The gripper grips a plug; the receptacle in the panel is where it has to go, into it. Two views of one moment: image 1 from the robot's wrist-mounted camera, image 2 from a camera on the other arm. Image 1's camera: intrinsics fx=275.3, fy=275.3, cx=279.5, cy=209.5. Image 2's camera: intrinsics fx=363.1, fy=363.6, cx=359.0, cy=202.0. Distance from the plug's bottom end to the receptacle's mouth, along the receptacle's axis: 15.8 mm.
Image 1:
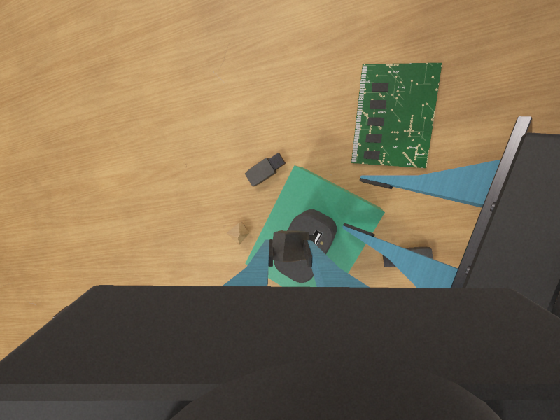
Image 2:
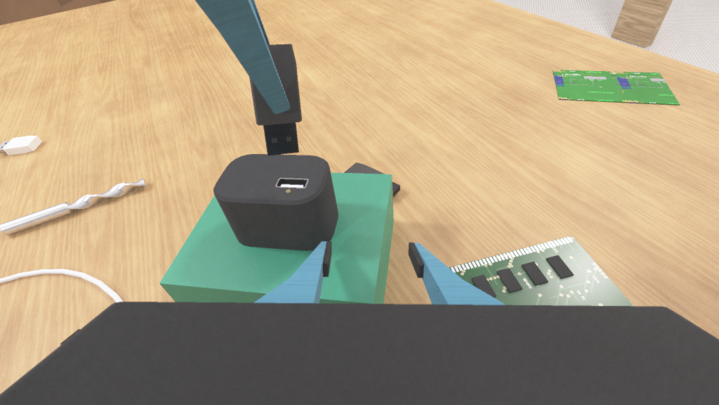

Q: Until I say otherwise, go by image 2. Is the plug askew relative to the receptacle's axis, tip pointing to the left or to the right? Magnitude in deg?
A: Left, 9 degrees
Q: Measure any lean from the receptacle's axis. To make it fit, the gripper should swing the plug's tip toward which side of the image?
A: Right
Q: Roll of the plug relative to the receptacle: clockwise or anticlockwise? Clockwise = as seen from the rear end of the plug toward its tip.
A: Anticlockwise
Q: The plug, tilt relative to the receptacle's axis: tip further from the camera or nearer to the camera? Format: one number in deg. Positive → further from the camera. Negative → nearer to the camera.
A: -19
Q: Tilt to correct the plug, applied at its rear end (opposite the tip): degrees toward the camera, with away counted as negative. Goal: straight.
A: 19°
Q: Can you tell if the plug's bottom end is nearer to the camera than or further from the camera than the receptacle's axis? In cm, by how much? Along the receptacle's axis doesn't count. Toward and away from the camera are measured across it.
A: Nearer, 0.01 cm
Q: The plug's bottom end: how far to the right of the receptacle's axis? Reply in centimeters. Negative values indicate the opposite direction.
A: 0.00
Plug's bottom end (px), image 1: [311, 244]
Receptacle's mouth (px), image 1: [315, 239]
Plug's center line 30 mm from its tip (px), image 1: [286, 246]
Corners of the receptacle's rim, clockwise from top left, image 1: [316, 229], [322, 233], [314, 248], [307, 245]
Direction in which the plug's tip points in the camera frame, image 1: [0.55, 0.07, 0.83]
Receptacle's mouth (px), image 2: [292, 183]
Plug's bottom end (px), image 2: [283, 152]
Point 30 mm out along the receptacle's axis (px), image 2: [273, 121]
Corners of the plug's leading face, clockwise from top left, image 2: [267, 152], [298, 149], [299, 152], [267, 156]
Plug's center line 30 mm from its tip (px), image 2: [272, 71]
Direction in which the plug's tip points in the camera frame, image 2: [0.04, 0.91, 0.41]
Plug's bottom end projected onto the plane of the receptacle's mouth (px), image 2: [292, 183]
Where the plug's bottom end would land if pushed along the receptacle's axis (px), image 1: [315, 239]
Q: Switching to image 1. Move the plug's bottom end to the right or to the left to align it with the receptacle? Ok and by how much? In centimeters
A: Left, 0.01 cm
